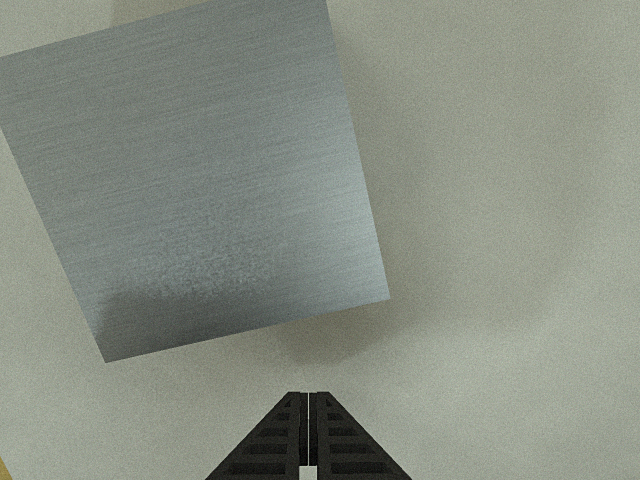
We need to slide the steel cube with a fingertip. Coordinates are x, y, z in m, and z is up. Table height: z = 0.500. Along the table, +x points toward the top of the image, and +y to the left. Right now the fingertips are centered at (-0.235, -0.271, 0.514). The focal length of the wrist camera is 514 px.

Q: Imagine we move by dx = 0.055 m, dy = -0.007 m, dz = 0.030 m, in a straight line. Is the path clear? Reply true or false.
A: false

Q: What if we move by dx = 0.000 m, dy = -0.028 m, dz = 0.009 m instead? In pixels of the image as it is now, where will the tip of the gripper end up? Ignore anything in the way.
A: (401, 418)

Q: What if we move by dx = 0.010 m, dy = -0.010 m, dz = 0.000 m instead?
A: (340, 373)
